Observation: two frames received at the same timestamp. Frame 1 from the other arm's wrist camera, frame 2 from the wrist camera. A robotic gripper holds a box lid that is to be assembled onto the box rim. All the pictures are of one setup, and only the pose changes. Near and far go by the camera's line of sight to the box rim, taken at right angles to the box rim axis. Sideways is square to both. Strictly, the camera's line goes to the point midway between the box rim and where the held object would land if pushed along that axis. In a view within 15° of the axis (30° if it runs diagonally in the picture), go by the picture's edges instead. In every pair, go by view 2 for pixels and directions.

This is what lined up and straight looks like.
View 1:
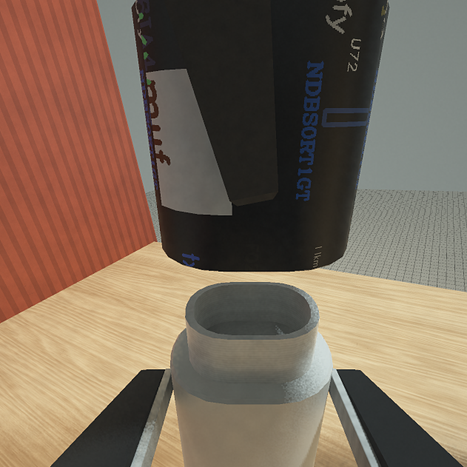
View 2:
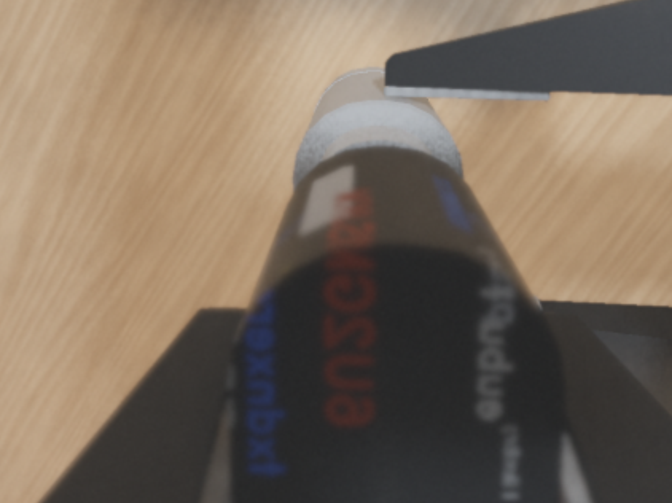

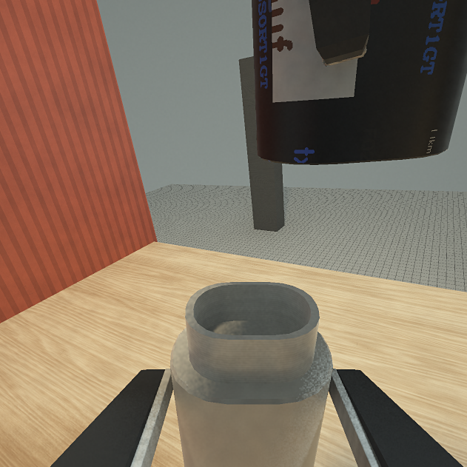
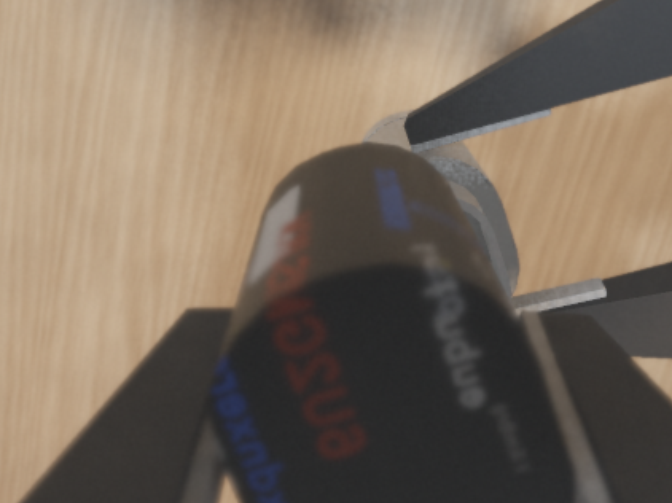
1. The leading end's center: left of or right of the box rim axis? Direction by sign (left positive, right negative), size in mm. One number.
9.8
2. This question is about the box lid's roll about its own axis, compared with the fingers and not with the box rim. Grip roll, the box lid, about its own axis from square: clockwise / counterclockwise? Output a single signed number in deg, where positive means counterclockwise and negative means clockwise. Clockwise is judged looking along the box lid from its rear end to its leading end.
19
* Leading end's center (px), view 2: [372, 267]
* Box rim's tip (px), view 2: [445, 273]
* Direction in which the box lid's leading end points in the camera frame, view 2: [-0.01, -0.18, 0.98]
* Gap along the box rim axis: 28.5 mm

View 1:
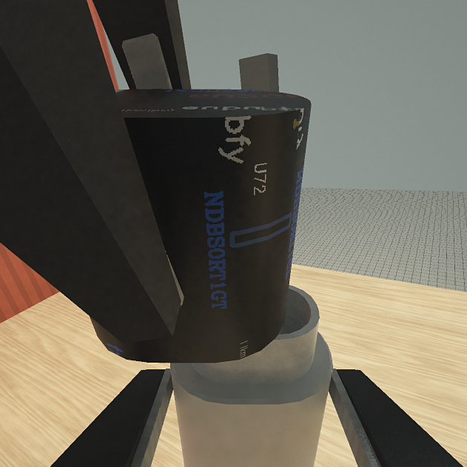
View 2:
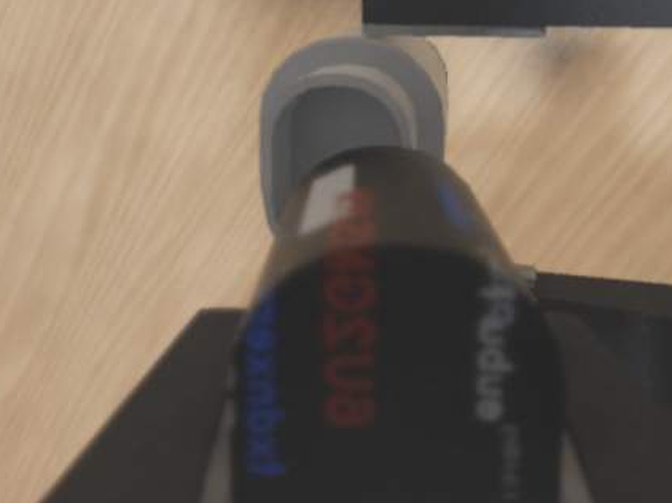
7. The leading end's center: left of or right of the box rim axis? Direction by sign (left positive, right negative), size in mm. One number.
-10.0
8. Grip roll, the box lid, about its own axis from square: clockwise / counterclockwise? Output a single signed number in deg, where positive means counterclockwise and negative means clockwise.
0
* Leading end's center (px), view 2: [382, 272]
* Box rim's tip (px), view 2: [335, 174]
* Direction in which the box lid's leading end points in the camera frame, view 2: [0.04, -0.12, 0.99]
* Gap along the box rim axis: 5.1 mm

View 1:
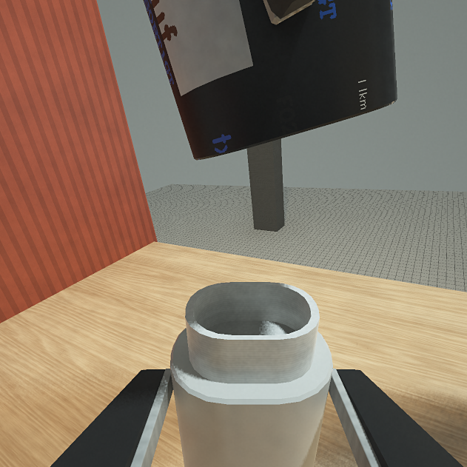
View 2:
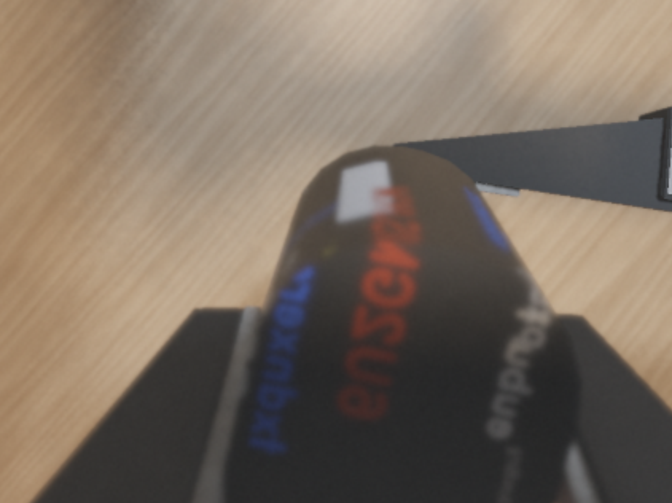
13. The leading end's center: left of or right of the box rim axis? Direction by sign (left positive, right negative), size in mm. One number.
2.5
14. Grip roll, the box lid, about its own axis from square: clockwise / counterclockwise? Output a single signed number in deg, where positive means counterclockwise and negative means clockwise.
-12
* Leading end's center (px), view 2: [384, 272]
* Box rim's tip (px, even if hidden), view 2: [376, 277]
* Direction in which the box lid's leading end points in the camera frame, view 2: [0.04, -0.12, 0.99]
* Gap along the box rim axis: 31.7 mm
